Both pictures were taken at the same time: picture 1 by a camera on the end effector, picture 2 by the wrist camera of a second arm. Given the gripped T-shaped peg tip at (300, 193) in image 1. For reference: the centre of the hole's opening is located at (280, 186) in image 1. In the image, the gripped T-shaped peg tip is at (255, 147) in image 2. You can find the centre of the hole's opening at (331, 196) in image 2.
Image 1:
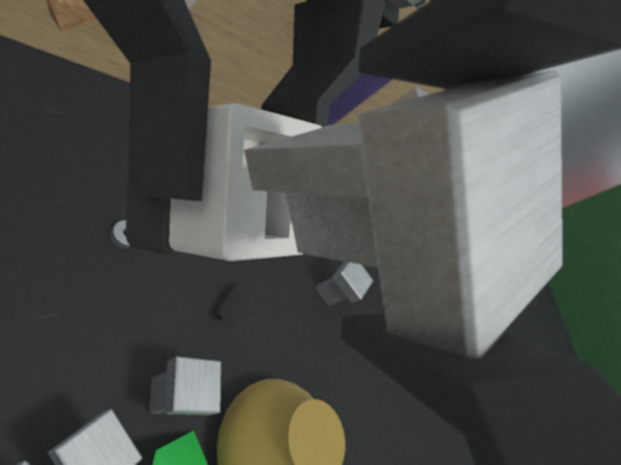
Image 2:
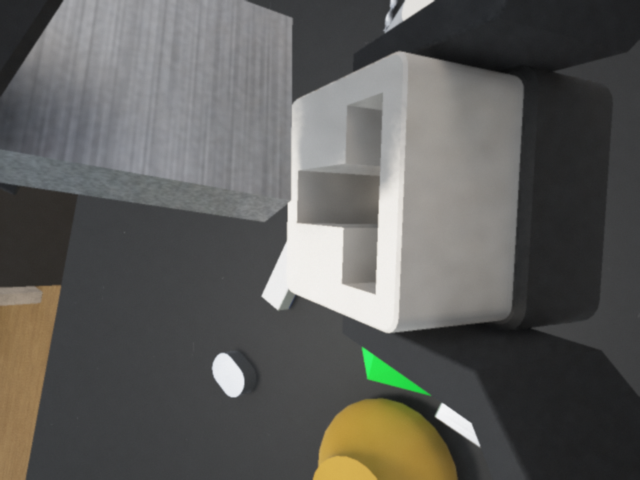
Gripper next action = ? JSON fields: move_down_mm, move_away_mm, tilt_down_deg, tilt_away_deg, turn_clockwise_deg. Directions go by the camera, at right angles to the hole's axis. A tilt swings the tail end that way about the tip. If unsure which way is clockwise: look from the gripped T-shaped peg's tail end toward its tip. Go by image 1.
{"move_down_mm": -1.2, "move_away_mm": 6.2, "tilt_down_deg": 0, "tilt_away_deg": 7, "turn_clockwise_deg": 19}
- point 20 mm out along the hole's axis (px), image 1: (351, 189)
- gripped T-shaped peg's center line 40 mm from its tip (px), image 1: (482, 203)
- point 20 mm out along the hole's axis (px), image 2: (193, 190)
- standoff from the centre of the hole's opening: 11.4 mm
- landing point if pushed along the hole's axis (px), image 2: (328, 154)
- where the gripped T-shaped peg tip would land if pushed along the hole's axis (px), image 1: (261, 191)
